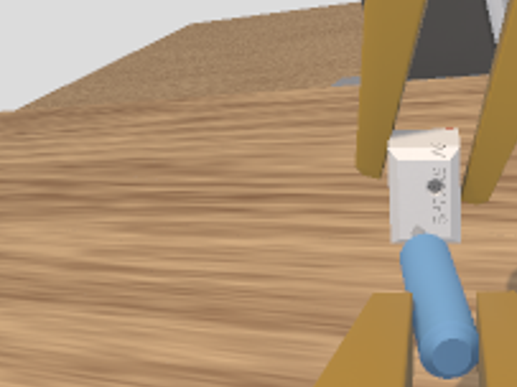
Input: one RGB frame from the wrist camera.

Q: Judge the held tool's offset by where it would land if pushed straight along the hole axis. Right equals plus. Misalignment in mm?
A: -4.2 mm

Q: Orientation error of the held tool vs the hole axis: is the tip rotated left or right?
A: Left

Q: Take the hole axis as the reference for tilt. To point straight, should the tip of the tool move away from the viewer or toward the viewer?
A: toward
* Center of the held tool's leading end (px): (416, 225)
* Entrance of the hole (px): (435, 187)
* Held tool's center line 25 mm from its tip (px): (429, 275)
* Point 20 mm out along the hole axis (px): (435, 222)
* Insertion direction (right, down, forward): [0.02, -0.25, 0.97]
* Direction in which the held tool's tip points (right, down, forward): [-0.11, -0.20, 0.97]
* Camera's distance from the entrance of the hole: 21.1 cm
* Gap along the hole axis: 20.3 mm
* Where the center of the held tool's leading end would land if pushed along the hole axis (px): (418, 189)
